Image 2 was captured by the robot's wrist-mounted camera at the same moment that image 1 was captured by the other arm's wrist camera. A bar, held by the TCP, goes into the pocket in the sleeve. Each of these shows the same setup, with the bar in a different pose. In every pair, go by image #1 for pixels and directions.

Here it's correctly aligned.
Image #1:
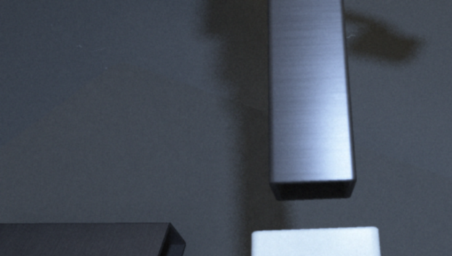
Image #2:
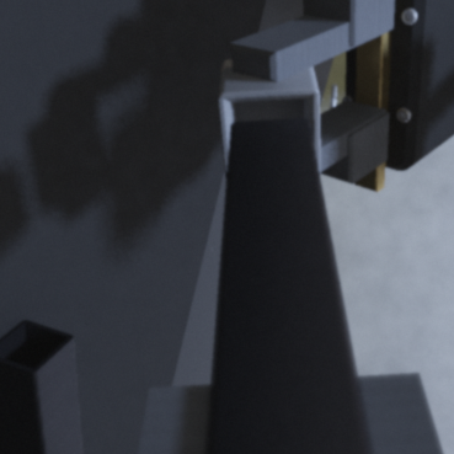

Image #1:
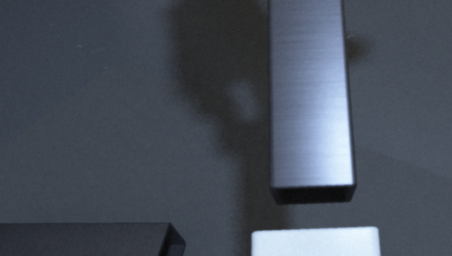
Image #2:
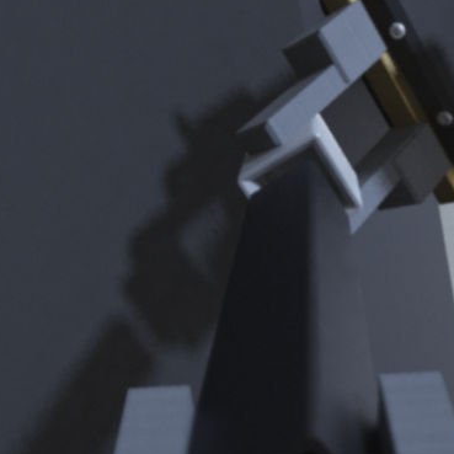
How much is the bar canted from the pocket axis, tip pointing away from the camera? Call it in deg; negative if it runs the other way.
0

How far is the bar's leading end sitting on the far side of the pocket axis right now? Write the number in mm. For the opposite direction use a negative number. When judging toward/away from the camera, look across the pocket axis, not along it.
0

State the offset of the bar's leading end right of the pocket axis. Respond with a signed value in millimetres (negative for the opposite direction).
0

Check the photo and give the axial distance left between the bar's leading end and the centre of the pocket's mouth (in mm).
10
